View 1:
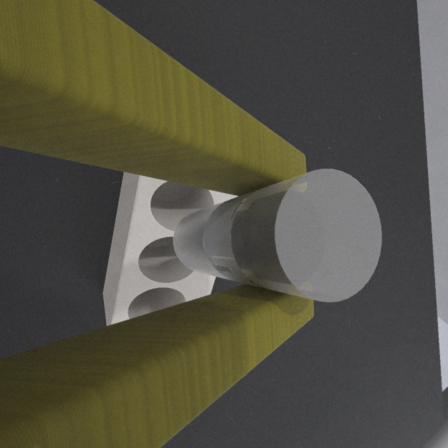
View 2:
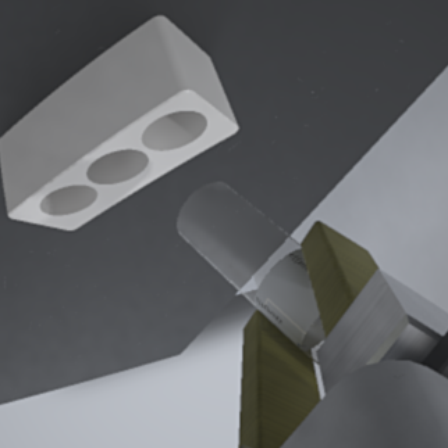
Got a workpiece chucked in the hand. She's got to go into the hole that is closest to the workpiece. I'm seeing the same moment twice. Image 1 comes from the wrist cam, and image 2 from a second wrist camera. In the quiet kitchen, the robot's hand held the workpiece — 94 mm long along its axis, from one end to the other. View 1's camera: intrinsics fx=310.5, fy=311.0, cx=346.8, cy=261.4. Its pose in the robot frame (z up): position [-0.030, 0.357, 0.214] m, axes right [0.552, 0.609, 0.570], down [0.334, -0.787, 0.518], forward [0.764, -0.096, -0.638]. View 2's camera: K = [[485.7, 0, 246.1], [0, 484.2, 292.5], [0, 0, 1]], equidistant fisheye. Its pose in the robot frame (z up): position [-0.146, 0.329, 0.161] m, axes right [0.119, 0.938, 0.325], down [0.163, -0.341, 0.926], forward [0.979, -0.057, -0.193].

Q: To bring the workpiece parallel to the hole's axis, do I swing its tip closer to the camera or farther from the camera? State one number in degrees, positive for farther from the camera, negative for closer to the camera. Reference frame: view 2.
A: -17
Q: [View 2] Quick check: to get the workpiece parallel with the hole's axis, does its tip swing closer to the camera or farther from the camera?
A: closer
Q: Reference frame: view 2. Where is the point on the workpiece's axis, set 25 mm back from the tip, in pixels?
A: [243, 244]
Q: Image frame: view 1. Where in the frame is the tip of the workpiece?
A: [207, 242]
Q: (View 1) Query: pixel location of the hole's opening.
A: [184, 206]
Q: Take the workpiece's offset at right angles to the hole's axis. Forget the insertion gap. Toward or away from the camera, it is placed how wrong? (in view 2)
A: Too far away from the camera
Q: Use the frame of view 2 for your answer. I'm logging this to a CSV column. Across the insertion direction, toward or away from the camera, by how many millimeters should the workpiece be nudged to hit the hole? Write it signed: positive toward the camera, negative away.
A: 1.0
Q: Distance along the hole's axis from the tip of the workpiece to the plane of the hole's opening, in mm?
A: 39.6 mm
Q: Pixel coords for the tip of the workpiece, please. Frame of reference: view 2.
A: [203, 209]
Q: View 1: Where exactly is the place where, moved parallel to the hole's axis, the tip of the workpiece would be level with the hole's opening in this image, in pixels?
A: [186, 206]
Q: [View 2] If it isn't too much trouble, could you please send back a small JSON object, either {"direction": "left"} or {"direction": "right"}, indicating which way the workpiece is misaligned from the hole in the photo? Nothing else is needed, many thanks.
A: {"direction": "right"}
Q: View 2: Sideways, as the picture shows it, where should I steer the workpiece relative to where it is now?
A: Further left
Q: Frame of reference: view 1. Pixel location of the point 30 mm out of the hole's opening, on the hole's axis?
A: [199, 232]
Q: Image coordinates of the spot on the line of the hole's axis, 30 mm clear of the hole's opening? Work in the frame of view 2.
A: [194, 189]
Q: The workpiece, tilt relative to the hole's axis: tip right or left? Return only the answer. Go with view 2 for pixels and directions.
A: left
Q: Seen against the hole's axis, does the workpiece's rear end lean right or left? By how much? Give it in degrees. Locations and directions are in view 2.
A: 24° right
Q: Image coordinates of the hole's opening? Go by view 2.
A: [174, 131]
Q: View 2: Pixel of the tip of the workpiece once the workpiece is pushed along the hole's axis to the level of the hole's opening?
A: [176, 132]
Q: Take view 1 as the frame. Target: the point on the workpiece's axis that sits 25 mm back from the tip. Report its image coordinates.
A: [226, 241]
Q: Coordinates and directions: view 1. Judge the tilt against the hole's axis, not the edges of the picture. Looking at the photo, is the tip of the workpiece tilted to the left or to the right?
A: To the left.
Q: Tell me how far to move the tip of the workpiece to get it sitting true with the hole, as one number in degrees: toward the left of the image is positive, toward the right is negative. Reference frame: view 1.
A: -14°
